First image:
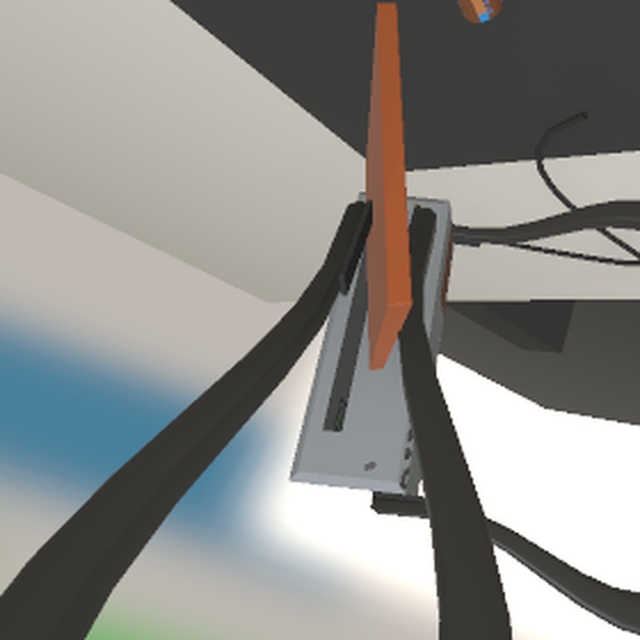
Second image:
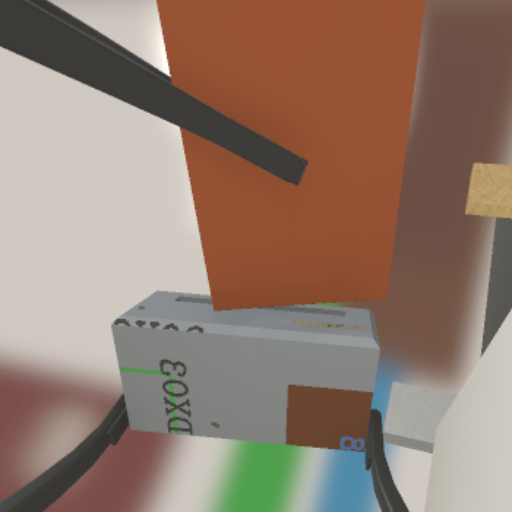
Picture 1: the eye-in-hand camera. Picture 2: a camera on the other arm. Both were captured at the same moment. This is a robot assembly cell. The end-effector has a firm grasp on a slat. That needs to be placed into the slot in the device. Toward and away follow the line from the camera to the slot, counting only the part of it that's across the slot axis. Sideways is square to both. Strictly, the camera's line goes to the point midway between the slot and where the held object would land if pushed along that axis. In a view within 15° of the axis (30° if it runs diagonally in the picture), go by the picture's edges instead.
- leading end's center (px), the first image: (373, 264)
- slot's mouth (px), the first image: (357, 316)
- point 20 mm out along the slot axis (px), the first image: (342, 292)
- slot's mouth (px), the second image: (261, 306)
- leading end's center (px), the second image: (302, 302)
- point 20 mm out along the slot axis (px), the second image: (261, 240)
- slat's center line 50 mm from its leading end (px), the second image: (297, 105)
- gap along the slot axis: 3.1 mm
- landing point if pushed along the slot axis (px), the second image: (301, 311)
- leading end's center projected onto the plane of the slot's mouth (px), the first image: (375, 268)
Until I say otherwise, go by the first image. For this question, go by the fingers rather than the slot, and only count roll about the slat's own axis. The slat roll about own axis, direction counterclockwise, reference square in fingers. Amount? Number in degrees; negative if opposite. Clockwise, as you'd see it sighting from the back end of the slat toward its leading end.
12.6
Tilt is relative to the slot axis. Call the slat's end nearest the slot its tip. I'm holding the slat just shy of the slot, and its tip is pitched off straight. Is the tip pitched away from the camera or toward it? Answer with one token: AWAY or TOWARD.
AWAY
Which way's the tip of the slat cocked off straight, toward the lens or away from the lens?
Away
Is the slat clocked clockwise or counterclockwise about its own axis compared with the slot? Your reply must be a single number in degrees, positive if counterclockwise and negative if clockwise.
12.8
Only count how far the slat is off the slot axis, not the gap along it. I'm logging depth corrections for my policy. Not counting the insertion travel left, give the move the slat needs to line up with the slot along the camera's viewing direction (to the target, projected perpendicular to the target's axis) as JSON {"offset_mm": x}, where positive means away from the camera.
{"offset_mm": -9.0}
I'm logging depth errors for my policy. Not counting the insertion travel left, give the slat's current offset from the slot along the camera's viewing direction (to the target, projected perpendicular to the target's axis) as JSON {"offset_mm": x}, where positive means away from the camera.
{"offset_mm": 9.0}
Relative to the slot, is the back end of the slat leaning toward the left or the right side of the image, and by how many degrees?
Toward the right side, 7.2 degrees
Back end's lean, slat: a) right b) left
a
